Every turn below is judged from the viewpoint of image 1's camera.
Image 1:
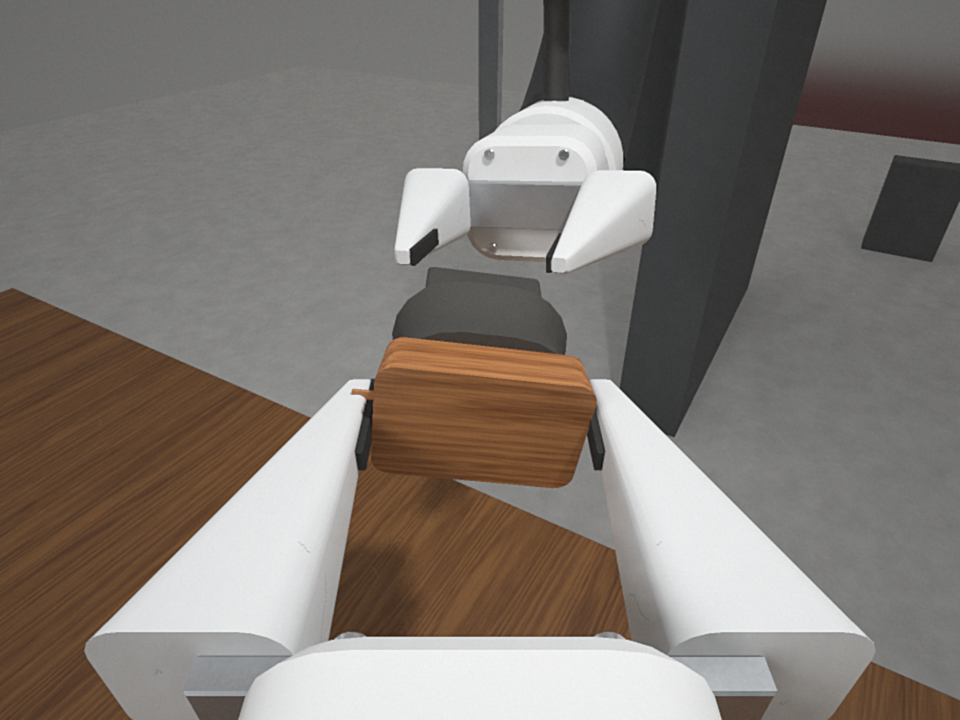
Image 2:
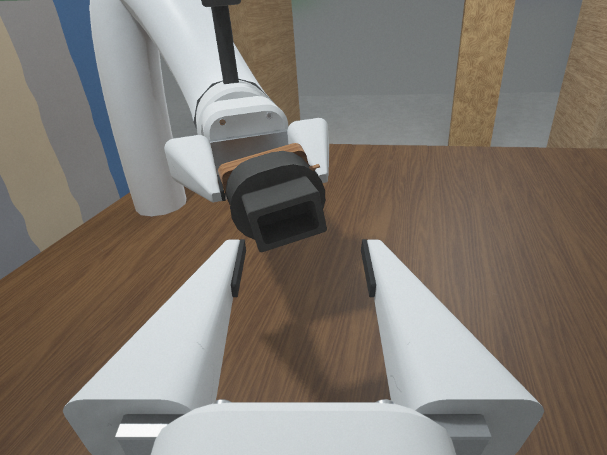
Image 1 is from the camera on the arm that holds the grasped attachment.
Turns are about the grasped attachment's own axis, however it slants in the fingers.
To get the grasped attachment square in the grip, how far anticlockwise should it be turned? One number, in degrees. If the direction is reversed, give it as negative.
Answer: 8

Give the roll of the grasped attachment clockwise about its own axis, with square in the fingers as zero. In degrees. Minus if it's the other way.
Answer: 8

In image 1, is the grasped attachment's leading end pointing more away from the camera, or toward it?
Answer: away
